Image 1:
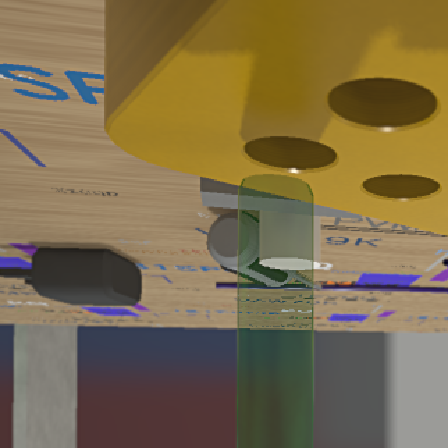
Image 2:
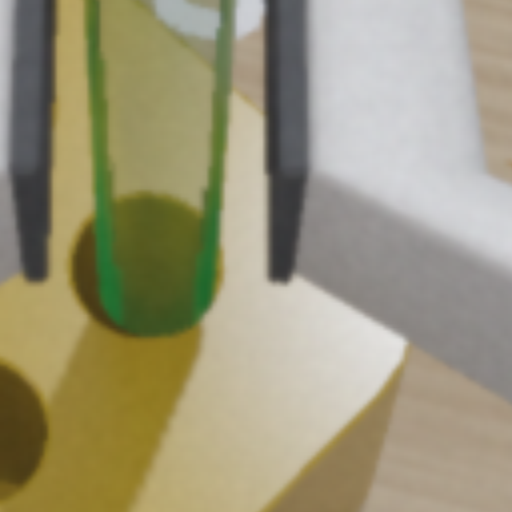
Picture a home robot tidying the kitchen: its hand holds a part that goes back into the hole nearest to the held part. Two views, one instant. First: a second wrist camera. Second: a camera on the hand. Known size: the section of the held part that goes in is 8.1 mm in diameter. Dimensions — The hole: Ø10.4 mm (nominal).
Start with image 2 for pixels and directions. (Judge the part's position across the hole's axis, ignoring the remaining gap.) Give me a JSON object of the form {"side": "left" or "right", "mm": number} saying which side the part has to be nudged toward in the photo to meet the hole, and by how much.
{"side": "left", "mm": 0.8}
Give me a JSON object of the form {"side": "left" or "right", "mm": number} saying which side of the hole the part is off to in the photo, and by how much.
{"side": "right", "mm": 0.8}
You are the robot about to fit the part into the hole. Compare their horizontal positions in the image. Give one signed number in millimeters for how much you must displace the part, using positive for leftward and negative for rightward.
+0.8 mm
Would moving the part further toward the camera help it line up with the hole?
No
